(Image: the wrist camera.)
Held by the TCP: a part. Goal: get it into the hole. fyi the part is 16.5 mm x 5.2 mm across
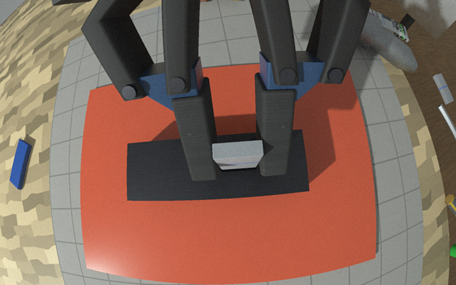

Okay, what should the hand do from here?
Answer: It's lined up and straight, so slide it straight in.
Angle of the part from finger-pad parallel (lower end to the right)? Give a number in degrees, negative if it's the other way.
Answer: 0
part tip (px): [238, 163]
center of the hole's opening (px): [238, 163]
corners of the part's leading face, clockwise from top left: [221, 158], [255, 156], [256, 167], [221, 169]
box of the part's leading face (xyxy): [221, 156, 256, 169]
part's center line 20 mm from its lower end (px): [238, 155]
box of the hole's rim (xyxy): [219, 154, 257, 172]
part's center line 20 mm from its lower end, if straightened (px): [238, 156]
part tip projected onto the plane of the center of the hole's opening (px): [238, 164]
